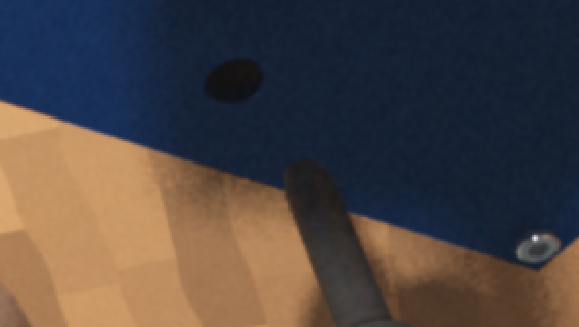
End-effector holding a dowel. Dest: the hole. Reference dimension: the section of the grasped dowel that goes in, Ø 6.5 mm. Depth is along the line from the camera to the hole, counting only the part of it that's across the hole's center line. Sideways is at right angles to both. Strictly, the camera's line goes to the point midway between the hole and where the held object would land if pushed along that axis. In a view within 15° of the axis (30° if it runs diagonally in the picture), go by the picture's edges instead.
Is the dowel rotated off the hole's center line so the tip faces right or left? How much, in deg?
Left, 5 degrees

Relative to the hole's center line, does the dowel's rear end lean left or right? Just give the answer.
Right

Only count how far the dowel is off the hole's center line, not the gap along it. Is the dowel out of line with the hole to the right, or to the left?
right

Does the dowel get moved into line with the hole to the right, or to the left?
left

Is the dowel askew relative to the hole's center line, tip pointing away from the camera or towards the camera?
Towards

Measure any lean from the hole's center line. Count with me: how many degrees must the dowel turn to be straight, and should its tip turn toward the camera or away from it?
6 degrees, away from the camera.

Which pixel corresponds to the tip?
(301, 168)

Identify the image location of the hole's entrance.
(234, 83)

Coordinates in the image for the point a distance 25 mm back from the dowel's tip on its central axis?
(358, 311)

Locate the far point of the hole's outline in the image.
(239, 103)

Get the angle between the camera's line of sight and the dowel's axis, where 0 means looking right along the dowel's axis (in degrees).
50 degrees

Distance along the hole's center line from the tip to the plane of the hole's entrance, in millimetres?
21.9 mm

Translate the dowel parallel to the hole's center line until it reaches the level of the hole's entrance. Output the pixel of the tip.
(276, 69)

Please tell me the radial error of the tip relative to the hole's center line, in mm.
6.1 mm
